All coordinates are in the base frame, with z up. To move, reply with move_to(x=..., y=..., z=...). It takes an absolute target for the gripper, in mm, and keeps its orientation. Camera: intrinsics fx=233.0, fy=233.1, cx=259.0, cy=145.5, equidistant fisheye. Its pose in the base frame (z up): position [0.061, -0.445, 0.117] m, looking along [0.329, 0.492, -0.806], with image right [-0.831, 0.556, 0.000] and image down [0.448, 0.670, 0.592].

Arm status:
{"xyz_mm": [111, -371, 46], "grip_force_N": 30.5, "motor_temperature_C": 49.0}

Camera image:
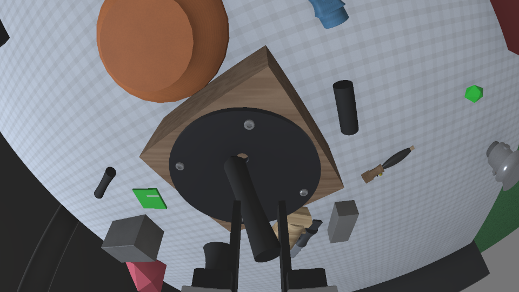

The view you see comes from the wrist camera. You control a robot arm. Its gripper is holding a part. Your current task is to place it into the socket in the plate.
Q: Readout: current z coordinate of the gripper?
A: 46
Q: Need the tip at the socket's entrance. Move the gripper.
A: move_to(x=107, y=-368, z=45)
